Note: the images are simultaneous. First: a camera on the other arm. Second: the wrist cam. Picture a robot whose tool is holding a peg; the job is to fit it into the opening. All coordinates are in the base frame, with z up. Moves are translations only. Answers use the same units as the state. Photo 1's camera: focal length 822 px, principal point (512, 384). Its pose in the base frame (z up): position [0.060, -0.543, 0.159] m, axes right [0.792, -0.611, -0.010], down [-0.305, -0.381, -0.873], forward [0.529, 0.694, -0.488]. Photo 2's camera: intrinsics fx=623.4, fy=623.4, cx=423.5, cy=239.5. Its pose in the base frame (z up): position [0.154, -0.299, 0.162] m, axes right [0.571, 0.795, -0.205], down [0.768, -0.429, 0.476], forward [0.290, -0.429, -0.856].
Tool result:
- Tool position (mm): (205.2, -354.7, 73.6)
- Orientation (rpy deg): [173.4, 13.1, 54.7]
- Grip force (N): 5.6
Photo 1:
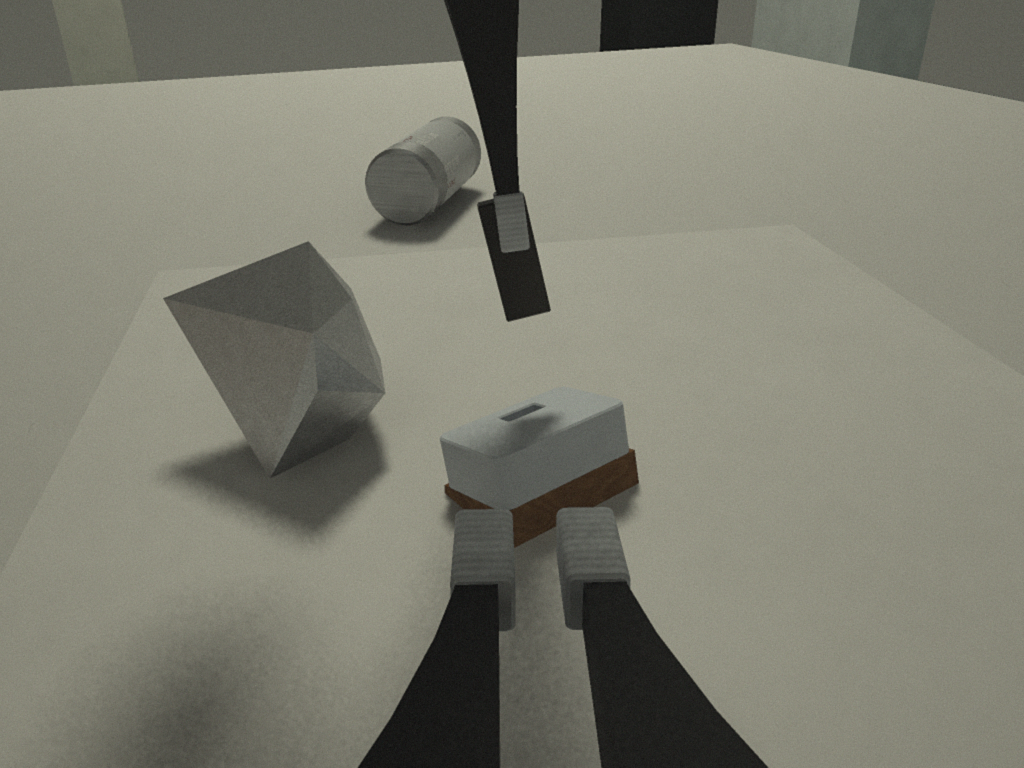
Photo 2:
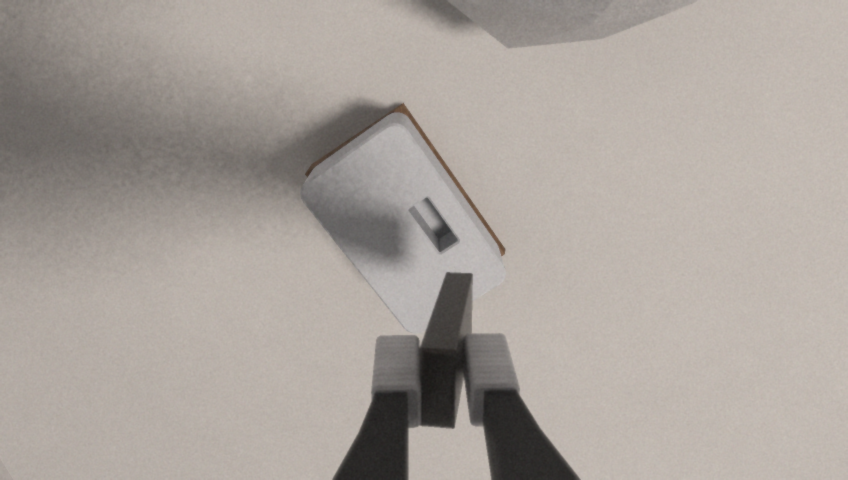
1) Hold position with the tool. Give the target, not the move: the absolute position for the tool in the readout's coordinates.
(205.2, -354.7, 73.6)
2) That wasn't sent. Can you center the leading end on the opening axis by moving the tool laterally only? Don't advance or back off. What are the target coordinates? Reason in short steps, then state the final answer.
Now at (205.2, -354.7, 73.6)
Move by (-8.9, -0.2, 0.0)
x: 205.2 - 8.9 = 196.3
y: -354.7 - 0.2 = -354.9
z: 73.6 + 0.0 = 73.6
Answer: (196.3, -354.9, 73.6)
